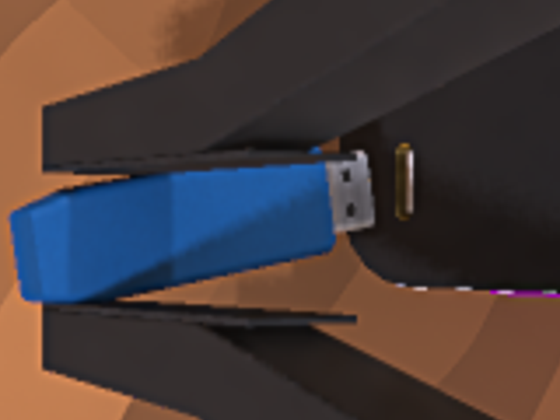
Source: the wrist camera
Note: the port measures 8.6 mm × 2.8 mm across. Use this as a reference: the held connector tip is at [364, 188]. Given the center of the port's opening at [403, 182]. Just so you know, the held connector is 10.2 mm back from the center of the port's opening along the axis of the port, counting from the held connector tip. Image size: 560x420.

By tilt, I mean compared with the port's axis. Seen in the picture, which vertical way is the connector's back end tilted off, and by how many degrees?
Down, 10°
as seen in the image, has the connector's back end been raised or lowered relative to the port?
it's been lowered.
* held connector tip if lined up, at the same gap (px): [333, 180]
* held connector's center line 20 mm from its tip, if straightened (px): [211, 185]
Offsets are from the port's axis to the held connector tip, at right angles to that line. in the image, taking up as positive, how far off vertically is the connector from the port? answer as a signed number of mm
-0.8 mm
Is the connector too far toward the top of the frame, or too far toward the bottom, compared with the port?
Too far toward the bottom
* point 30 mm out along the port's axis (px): [185, 177]
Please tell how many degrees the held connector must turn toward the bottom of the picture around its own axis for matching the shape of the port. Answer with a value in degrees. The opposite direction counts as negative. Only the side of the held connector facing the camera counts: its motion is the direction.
0
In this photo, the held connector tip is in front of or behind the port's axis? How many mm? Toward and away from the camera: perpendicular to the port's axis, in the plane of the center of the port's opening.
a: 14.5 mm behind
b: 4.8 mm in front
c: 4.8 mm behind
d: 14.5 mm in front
b
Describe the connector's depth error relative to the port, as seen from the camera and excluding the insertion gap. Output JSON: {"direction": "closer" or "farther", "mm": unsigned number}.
{"direction": "closer", "mm": 4.8}
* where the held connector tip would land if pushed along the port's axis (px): [436, 189]
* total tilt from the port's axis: 10 degrees
